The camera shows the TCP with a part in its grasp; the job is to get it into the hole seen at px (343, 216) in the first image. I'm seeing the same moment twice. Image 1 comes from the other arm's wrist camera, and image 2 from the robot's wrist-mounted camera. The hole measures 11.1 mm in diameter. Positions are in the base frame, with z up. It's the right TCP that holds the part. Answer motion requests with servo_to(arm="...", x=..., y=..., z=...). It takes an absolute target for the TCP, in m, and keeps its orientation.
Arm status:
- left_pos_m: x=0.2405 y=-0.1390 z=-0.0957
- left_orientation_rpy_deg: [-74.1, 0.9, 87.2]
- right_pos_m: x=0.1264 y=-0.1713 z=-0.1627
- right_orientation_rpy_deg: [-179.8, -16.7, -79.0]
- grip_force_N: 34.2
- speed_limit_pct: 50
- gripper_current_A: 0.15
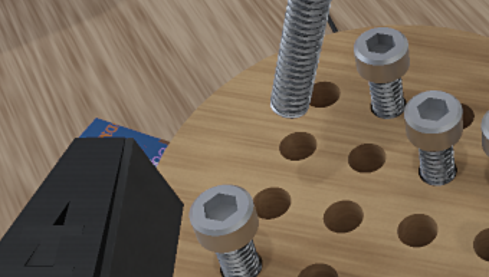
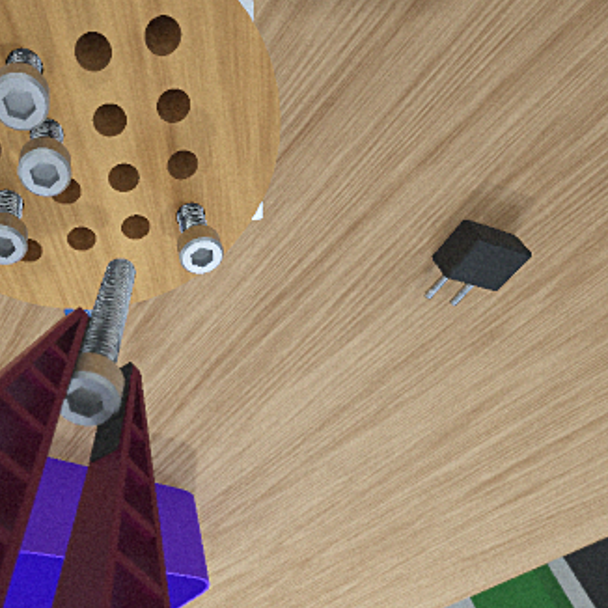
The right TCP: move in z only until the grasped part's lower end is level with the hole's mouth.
servo_to(arm="right", x=0.1264, y=-0.1713, z=-0.1981)
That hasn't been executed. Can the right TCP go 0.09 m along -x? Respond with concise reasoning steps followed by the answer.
Now at x=0.1264 y=-0.1713 z=-0.1627
Move by x=-0.0900 y=0.0000 z=0.0000
x: 0.1264 - 0.0900 = 0.0364
y: -0.1713 + 0.0000 = -0.1713
z: -0.1627 + 0.0000 = -0.1627
Final answer: servo_to(arm="right", x=0.0364, y=-0.1713, z=-0.1627)
